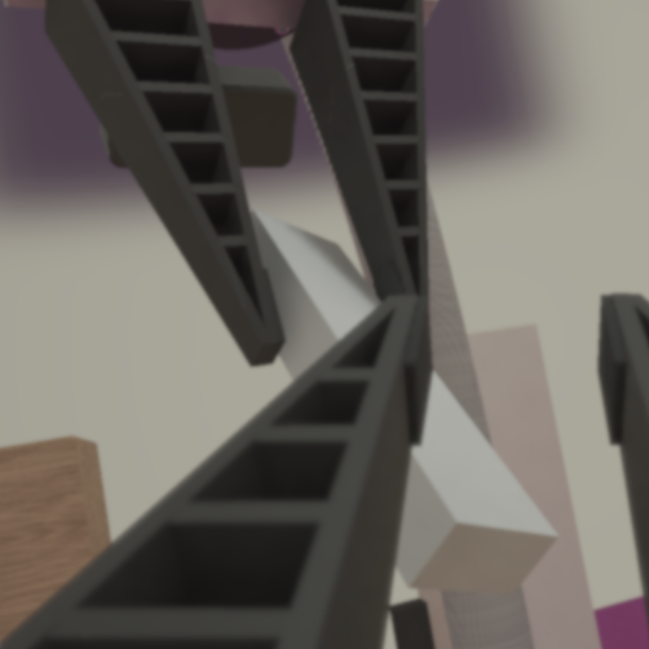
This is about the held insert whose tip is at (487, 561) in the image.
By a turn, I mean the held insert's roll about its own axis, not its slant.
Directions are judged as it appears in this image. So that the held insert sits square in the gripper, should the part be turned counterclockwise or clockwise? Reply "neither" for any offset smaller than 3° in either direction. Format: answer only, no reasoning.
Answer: counterclockwise
